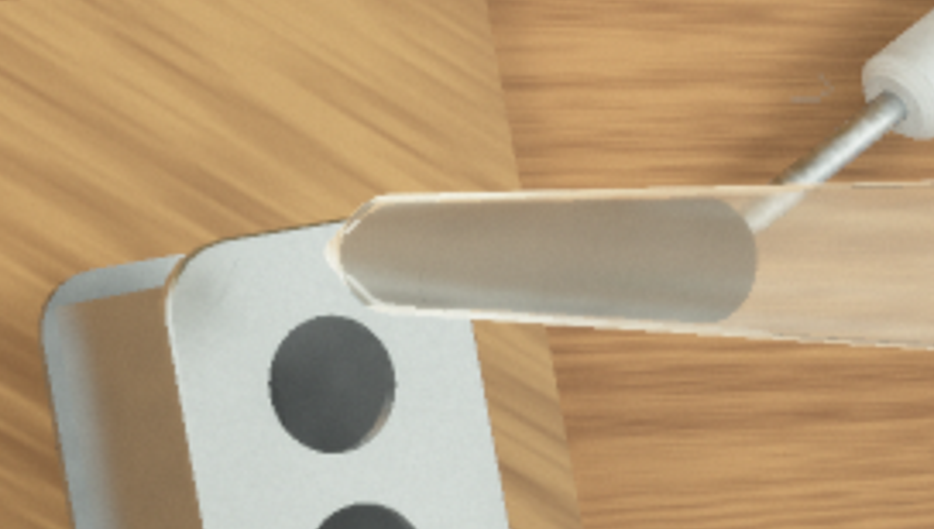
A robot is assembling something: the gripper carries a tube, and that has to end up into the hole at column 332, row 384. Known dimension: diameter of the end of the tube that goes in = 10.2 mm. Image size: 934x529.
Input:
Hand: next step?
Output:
Swing the tube's rear end 6° toward the top of the picture and 5° to the near side, pivoting on its tip. Shift the tube 12.1 mm toward the bottom of the picture and 5.3 mm to the far side. Then slide it straight in.
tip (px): (337, 252)
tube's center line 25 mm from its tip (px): (497, 256)
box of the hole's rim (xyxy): [268, 315, 395, 453]
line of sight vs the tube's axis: 30°
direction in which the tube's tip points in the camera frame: [-0.38, 0.00, 0.92]
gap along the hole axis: 16.5 mm
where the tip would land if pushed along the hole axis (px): (266, 266)
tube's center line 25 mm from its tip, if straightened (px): (469, 226)
